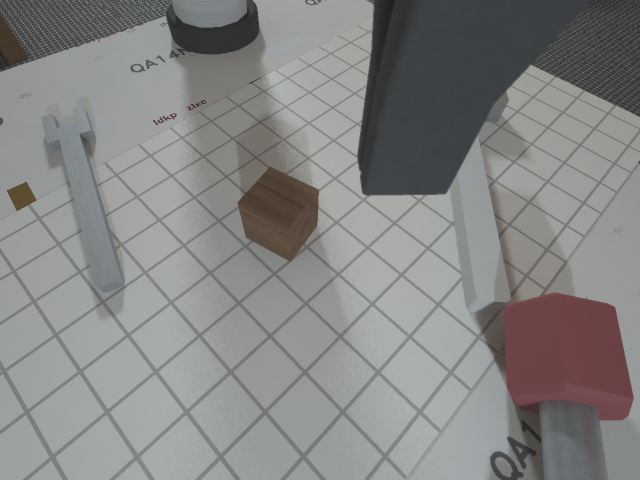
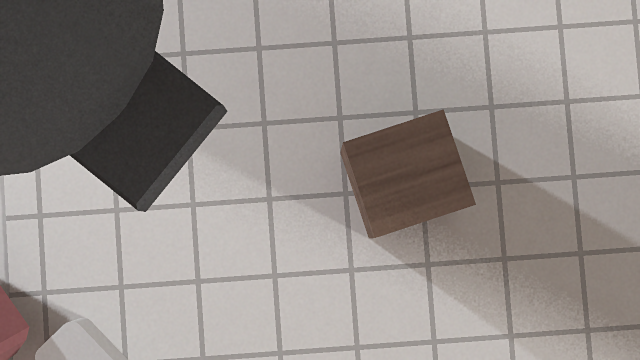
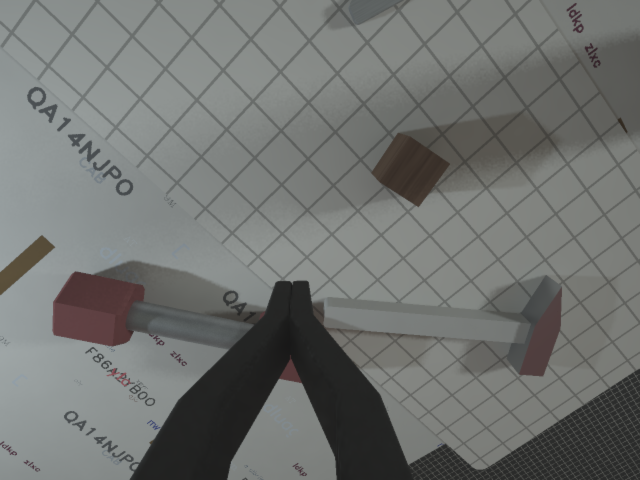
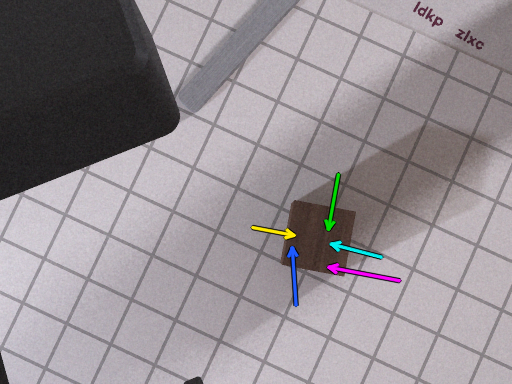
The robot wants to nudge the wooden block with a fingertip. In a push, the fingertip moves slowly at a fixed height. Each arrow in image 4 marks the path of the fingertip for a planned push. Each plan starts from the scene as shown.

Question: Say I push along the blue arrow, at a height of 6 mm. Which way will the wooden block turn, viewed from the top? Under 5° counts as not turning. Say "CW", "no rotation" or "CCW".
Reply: CW

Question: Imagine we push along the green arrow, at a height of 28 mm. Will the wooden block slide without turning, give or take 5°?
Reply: No

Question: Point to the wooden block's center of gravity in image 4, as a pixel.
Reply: (316, 238)
